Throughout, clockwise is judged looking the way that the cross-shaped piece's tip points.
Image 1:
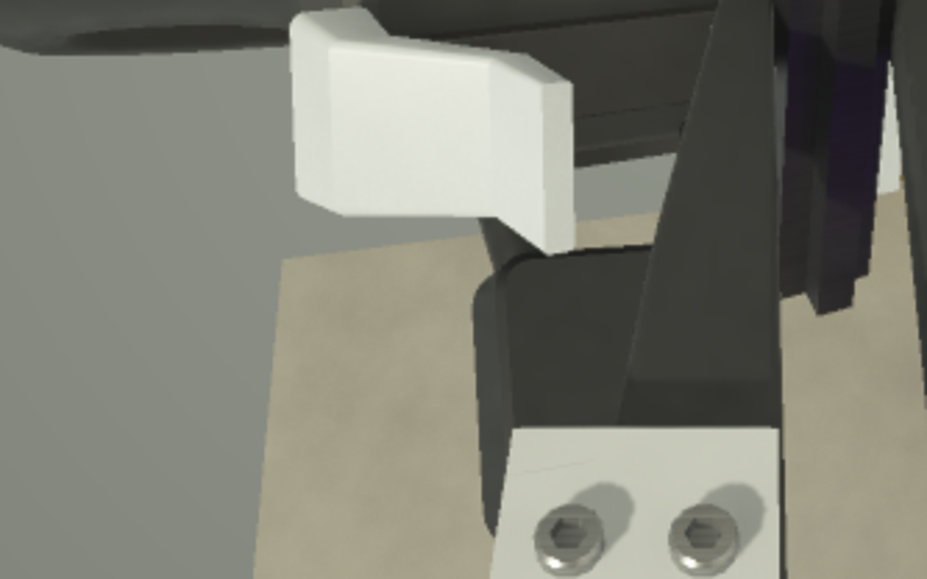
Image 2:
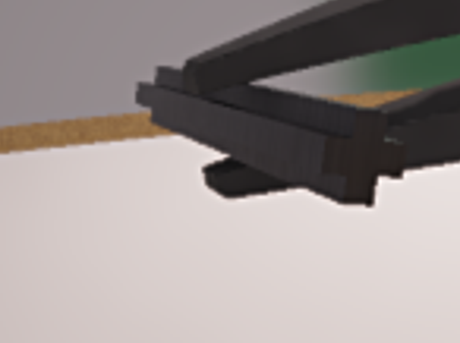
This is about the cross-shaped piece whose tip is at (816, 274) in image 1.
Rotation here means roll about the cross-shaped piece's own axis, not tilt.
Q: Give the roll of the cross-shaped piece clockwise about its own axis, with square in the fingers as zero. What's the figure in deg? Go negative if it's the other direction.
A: -20
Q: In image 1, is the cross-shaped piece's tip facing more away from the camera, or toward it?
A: away
